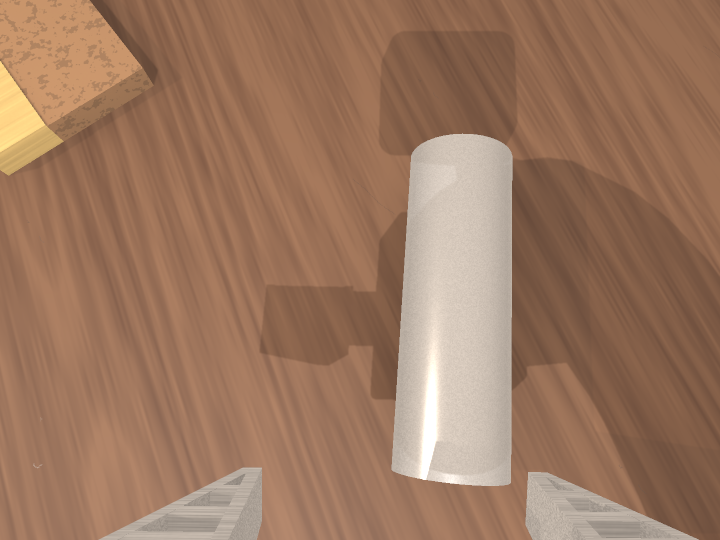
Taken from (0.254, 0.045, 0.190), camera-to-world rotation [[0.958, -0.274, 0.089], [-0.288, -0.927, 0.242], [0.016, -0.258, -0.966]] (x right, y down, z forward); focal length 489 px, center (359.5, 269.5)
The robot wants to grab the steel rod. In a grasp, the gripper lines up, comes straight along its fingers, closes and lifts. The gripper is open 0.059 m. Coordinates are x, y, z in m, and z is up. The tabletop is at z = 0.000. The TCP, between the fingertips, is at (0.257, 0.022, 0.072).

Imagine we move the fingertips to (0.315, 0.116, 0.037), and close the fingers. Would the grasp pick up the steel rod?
No.
